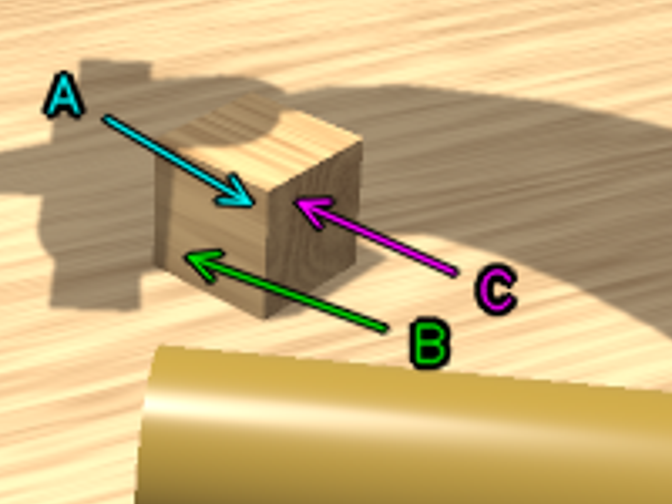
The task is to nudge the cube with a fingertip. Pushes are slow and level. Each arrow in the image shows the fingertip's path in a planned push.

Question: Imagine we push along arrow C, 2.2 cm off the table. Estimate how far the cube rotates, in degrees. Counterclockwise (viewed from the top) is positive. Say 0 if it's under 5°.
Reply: 0
